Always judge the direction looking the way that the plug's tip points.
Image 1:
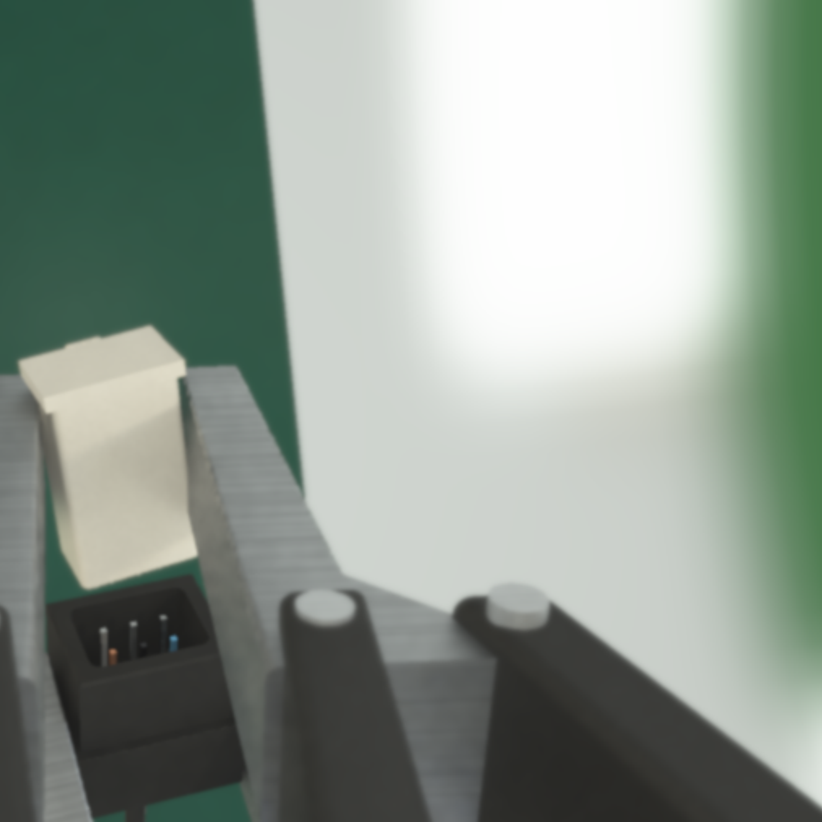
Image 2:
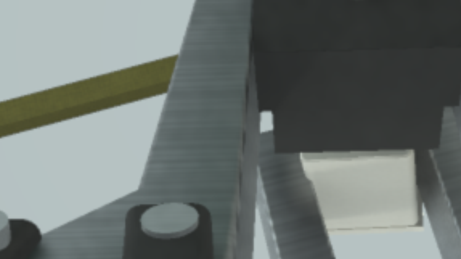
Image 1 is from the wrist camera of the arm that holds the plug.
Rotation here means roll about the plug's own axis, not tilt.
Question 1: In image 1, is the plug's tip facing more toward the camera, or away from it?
away

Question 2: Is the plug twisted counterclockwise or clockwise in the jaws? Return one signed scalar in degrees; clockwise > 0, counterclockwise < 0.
-16

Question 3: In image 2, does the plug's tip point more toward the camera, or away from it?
toward

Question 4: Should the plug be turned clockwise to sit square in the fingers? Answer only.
yes
